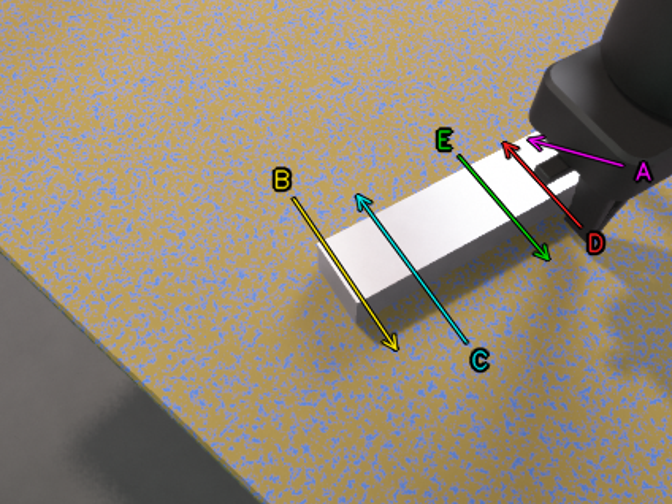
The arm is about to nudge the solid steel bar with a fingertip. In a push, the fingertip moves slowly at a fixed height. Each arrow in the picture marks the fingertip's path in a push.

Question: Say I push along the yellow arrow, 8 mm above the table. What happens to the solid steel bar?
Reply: It slides, and turns counterclockwise by about 35° (seen from above).
